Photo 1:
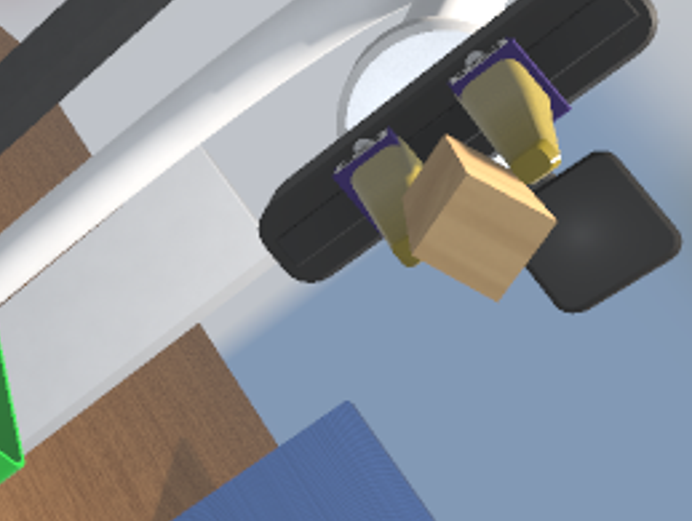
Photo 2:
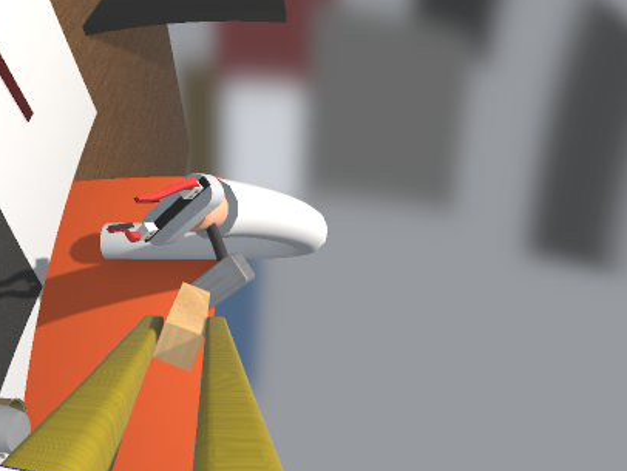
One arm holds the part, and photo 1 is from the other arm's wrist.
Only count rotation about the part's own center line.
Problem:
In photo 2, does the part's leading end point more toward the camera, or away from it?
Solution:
Away
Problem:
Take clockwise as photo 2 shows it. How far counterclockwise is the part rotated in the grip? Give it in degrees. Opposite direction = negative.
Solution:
-21
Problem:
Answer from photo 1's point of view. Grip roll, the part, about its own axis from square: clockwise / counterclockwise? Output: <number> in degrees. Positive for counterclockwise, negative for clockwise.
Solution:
21
